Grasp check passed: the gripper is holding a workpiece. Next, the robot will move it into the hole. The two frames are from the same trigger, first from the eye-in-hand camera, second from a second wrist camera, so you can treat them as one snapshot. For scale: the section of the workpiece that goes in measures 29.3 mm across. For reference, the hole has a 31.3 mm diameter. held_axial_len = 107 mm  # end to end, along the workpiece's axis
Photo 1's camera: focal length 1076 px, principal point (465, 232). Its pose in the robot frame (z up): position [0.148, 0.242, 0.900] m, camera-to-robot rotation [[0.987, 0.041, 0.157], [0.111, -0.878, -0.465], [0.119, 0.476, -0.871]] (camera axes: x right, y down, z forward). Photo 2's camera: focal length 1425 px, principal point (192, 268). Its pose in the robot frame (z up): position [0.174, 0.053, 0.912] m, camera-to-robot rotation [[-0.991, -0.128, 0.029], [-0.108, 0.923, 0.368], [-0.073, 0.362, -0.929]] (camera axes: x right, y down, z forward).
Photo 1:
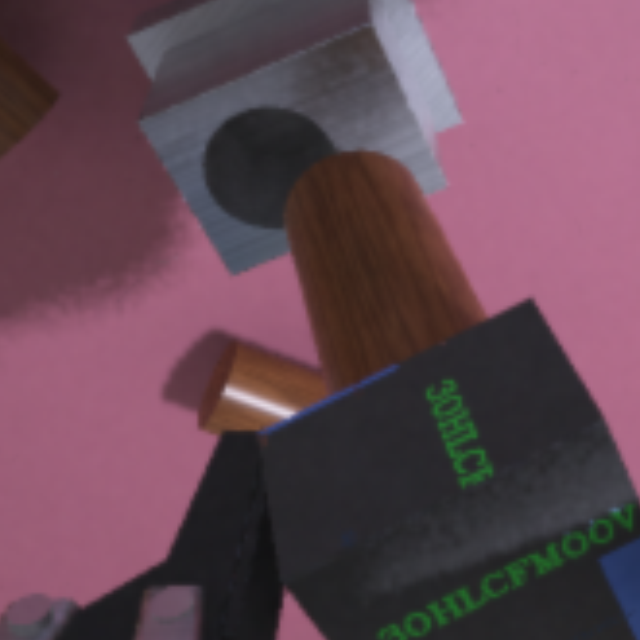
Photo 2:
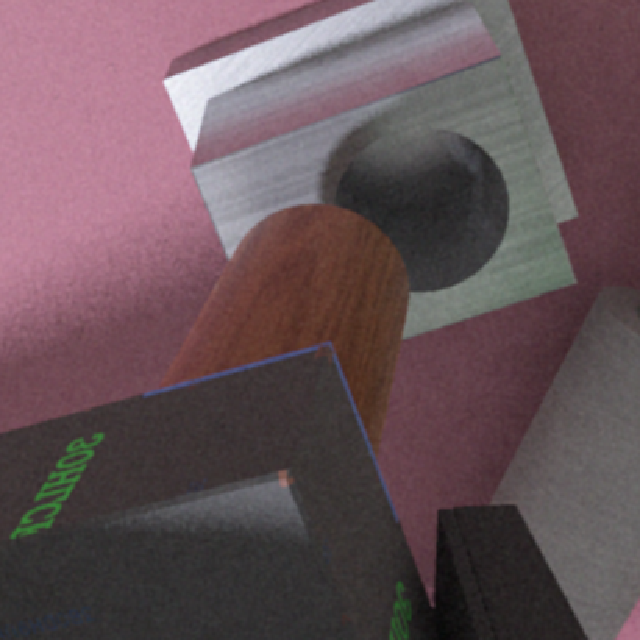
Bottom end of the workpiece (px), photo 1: (355, 214)
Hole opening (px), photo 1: (271, 169)
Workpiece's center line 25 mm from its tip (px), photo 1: (378, 274)
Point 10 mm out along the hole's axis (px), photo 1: (269, 188)
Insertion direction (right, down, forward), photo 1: [-0.12, -0.48, 0.87]
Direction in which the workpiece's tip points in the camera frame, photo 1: [-0.26, -0.47, 0.84]
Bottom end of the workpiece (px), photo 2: (317, 290)
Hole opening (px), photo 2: (420, 211)
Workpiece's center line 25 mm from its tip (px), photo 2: (293, 354)
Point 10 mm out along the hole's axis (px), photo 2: (425, 230)
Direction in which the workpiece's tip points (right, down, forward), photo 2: [0.22, -0.35, 0.91]
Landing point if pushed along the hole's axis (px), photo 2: (316, 226)
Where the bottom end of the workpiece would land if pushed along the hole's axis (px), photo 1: (351, 153)
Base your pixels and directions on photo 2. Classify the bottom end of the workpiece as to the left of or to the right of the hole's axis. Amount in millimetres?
19 mm left
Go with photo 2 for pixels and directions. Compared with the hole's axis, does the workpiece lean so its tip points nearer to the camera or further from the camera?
Further
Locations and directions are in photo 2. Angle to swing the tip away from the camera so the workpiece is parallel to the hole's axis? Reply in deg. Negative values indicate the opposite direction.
-1.6
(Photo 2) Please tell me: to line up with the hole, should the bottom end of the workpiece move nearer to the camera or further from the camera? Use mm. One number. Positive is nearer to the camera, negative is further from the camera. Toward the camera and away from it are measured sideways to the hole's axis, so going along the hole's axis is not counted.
0
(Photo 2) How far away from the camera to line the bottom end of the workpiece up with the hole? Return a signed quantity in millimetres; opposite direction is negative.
0
